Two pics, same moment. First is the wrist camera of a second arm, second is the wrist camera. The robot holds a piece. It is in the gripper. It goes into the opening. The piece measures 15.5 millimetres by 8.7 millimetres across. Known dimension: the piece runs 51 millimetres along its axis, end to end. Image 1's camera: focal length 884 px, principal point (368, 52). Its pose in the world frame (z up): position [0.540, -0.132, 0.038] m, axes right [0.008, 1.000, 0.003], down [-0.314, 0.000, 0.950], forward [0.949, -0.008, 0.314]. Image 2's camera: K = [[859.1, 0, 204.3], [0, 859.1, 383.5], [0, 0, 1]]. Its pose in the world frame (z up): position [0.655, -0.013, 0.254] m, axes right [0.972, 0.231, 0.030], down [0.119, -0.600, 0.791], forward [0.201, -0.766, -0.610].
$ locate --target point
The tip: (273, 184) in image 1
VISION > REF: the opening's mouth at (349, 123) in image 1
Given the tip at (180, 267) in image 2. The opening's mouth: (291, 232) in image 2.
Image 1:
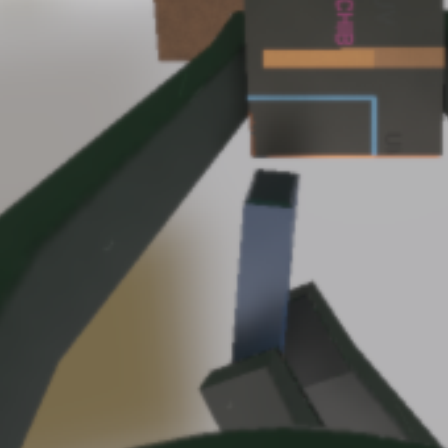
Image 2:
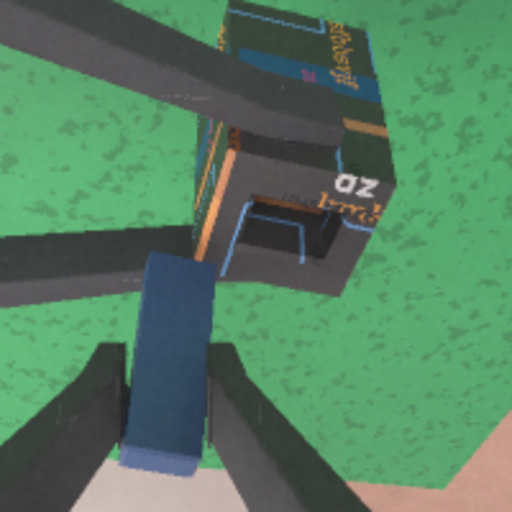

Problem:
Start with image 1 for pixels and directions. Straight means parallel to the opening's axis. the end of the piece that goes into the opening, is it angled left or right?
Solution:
right
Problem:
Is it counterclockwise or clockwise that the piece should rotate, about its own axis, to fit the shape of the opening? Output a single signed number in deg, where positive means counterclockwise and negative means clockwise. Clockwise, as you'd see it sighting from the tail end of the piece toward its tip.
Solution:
0.2
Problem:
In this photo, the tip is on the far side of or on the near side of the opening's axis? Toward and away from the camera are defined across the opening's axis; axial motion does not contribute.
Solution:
near side
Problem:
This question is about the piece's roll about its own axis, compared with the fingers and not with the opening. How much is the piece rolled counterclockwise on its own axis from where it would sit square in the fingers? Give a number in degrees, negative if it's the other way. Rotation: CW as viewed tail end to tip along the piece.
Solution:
-12.6
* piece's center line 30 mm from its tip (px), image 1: (260, 330)
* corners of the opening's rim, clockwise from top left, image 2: (255, 199), (346, 218), (325, 263), (238, 246)
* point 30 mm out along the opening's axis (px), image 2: (297, 331)
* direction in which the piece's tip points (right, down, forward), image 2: [0.07, -0.84, 0.54]
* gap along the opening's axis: 4 mm
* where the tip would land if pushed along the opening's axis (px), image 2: (180, 256)
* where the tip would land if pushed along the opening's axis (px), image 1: (272, 166)
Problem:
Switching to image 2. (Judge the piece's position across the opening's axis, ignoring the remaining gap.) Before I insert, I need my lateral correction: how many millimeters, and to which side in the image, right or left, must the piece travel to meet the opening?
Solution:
25 mm, right
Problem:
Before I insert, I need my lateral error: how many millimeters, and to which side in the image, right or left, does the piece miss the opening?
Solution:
25 mm, left
